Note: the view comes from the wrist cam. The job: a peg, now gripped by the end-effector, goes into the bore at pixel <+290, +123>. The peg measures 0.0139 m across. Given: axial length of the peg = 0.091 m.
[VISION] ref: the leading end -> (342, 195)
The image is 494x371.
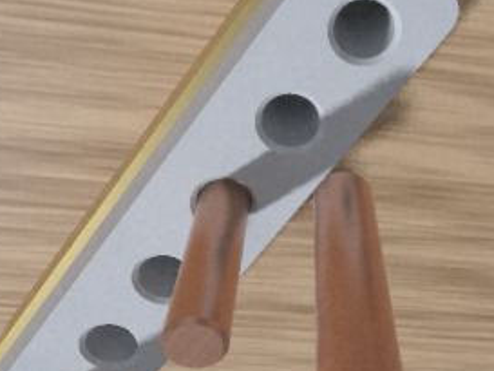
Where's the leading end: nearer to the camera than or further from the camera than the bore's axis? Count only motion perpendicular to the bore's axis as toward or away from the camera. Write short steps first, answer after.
Leading end at (342, 195), bore at (290, 123)
Gap along the axis ≈ 24.1 mm
Pushed straight in, it lands at (338, 149)
Its miss has a component of 27.3 px further from the camera
Scale that way ≈ 3.43 px/mm
Offset = 27.3 / 3.43 = 8.0 mm
=> further
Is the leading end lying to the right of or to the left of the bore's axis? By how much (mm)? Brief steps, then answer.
Leading end at (342, 195), bore at (290, 123)
Gap along the axis ≈ 24.1 mm
Pushed straight in, it lands at (338, 149)
Its miss has a component of 47.5 px to the right
Scale that way ≈ 3.81 px/mm
Offset = 47.5 / 3.81 = 12.5 mm
=> right, 12.5 mm
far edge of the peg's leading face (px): (342, 216)
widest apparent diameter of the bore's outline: 59 px
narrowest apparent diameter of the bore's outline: 53 px
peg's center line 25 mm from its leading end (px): (348, 259)
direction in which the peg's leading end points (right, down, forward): [-0.08, -0.46, 0.89]
